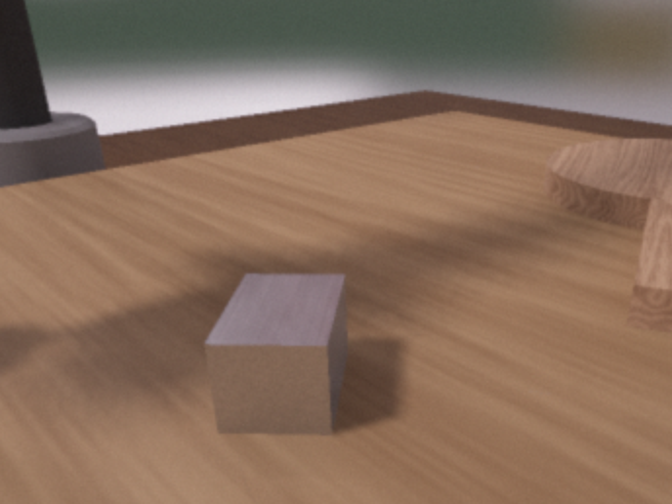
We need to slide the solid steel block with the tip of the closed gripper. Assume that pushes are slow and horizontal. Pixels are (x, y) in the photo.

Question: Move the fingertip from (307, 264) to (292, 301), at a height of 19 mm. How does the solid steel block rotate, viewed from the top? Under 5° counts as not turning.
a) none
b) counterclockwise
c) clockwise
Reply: a
